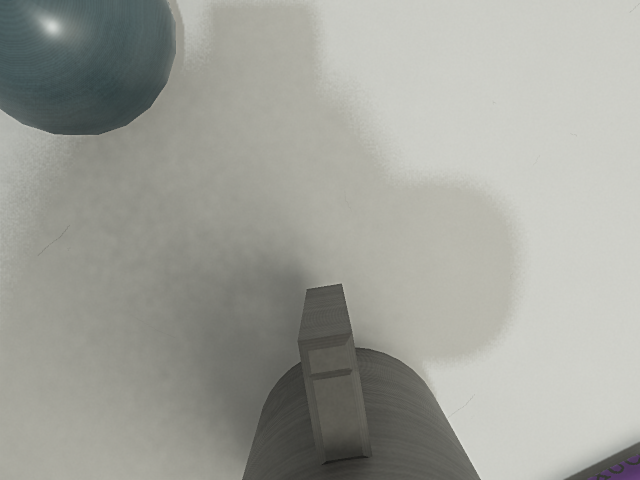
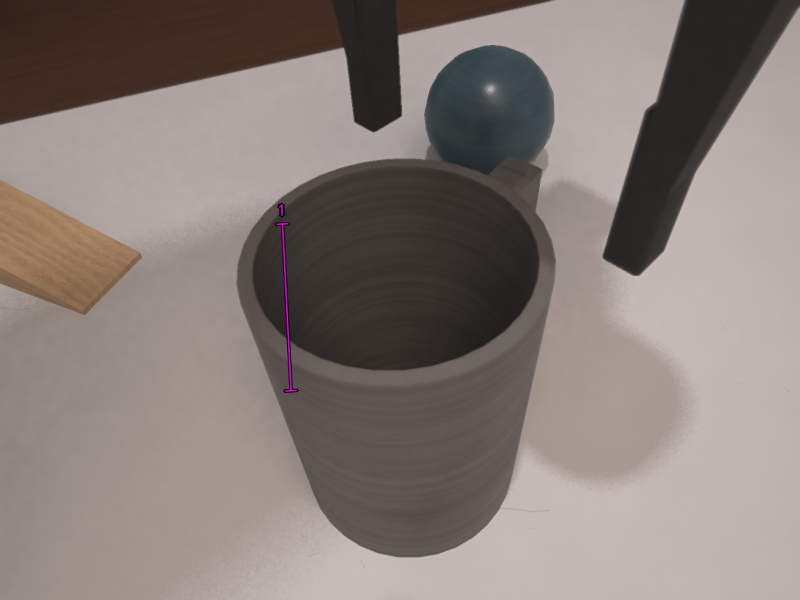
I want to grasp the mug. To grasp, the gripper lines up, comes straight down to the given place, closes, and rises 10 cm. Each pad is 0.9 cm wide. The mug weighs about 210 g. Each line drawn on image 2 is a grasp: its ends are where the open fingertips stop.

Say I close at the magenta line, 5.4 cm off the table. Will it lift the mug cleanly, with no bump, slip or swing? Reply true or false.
false

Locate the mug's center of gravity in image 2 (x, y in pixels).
(417, 370)
